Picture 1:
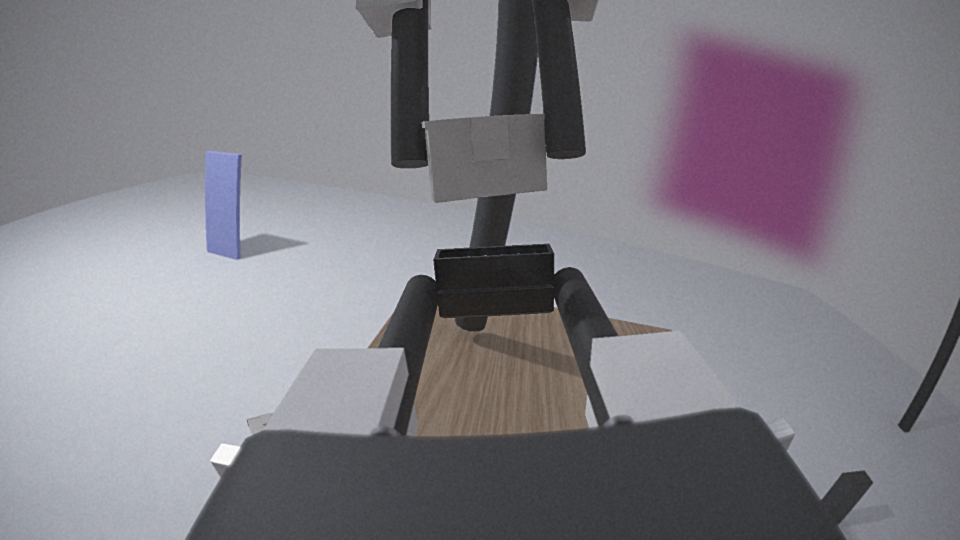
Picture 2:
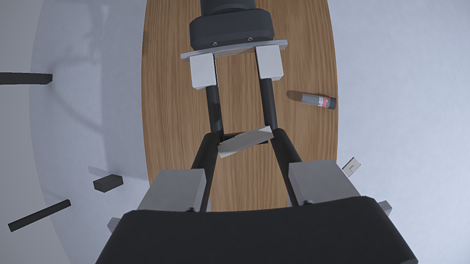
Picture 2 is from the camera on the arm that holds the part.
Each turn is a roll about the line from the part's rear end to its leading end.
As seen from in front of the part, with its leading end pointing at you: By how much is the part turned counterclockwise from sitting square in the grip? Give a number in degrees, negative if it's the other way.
-18
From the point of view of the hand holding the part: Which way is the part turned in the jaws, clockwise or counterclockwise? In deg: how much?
counterclockwise, 18 deg
